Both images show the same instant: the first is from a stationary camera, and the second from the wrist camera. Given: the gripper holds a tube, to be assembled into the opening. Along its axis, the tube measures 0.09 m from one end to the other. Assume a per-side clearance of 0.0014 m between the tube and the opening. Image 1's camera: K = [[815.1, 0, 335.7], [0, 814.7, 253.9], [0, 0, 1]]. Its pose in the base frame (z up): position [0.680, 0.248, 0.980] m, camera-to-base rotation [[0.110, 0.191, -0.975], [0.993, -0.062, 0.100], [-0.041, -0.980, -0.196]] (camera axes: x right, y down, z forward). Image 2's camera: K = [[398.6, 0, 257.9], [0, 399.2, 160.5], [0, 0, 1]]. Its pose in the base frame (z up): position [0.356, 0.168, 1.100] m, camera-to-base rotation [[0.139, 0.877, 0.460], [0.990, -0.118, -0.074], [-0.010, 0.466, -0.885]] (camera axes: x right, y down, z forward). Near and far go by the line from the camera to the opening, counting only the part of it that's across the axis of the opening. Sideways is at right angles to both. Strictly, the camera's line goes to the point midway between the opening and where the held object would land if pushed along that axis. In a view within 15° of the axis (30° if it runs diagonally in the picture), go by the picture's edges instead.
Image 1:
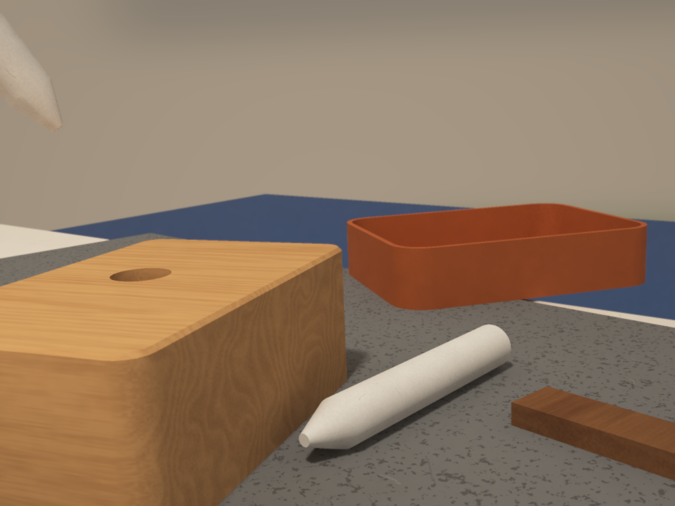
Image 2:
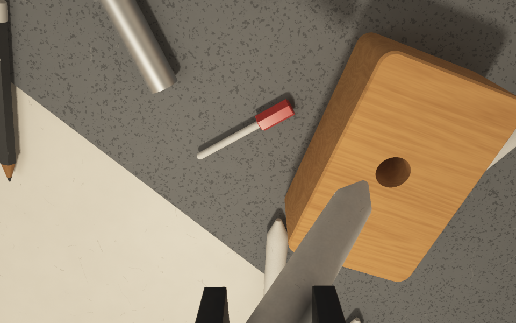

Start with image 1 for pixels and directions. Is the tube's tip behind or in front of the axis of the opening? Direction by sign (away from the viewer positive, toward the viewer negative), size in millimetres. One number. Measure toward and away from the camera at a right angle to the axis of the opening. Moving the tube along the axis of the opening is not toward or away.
24.4
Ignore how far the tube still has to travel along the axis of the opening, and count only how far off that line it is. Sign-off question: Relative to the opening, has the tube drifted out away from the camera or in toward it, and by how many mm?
Out away from the camera, 24.4 mm
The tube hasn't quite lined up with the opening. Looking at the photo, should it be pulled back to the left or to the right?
It should be pulled back to the right.
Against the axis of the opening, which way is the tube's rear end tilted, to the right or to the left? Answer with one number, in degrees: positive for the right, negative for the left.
-32
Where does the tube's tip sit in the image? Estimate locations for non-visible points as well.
(58,128)
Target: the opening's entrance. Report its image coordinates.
(140,274)
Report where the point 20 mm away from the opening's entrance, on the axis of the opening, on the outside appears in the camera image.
(134,202)
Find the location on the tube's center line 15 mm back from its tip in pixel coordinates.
(24,84)
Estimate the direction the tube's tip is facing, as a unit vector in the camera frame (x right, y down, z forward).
[0.55, 0.79, 0.27]
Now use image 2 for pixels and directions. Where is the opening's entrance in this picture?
(393,172)
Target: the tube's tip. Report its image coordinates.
(363,184)
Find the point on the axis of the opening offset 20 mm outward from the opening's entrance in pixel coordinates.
(406,195)
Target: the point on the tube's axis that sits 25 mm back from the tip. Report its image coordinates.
(338,226)
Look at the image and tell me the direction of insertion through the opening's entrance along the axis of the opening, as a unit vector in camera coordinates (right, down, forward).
[0.01, -0.47, 0.88]
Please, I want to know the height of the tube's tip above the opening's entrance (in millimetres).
40.0
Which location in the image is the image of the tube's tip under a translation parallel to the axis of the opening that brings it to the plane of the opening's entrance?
(344,139)
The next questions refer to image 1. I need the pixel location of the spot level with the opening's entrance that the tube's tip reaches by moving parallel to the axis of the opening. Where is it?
(73,264)
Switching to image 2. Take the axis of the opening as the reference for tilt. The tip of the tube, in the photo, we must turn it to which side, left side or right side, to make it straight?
left
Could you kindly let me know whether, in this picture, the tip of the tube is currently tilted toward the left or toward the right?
The tip is tilted toward the right.
